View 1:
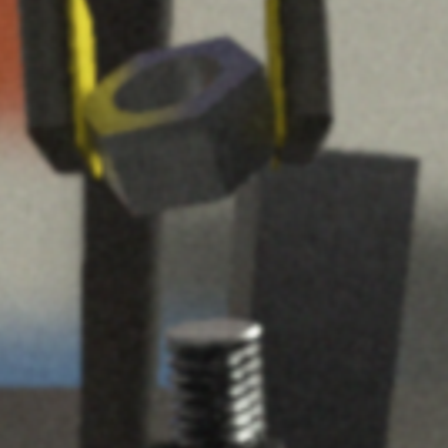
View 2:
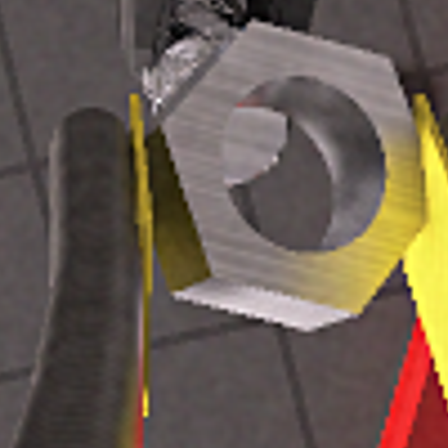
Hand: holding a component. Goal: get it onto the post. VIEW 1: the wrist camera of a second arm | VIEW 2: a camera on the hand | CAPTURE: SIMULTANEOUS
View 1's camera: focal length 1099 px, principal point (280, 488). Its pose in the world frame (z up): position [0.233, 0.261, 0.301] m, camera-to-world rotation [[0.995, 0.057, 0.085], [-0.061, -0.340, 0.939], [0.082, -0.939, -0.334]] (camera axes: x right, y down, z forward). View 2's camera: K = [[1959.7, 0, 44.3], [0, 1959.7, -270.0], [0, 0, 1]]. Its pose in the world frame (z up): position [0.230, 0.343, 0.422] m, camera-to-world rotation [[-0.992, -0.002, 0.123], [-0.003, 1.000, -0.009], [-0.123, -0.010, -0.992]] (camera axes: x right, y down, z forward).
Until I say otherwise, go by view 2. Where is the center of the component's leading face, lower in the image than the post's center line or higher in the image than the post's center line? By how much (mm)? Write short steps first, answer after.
Leading end at (256, 188), post at (225, 120)
Gap along the axis ≈ 15.7 mm
Pushed straight on, it lands at (232, 140)
Its miss has a component of 20.3 px down in the image
Scale that way ≈ 13.78 px/mm
Offset = 20.3 / 13.78 = 1.5 mm
So: lower, 1.5 mm
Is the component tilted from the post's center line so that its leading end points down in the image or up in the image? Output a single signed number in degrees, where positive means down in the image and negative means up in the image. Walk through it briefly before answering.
Leading end at (256, 188)
10 mm back along its center line: (313, 158)
If it were straight, that would be at (274, 226)
The difference has a component of 63.6 px up in the image
At about 16.74 px/mm, that's 63.6 / 16.74 = 3.8 mm
Its rear end leans asin(3.8 / 10) = 22° that way, so its leading end points down in the image
So: +22
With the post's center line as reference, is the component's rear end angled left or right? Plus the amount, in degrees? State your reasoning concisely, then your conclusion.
Leading end at (256, 188)
10 mm back along its center line: (313, 158)
If it were straight, that would be at (274, 226)
The difference has a component of 41.6 px right
At about 16.7 px/mm, that's 41.6 / 16.7 = 2.5 mm
Its rear end leans asin(2.5 / 10) = 14° that way, so its leading end points left
So: right, 14°
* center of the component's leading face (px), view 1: (195, 165)
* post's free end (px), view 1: (211, 328)
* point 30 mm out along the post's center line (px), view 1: (190, 3)
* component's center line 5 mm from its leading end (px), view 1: (179, 118)
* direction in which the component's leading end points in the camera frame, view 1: [0.26, 0.69, 0.67]
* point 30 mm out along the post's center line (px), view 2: (273, 218)
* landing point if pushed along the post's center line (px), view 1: (206, 326)
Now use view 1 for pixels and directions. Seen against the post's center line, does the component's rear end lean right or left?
left
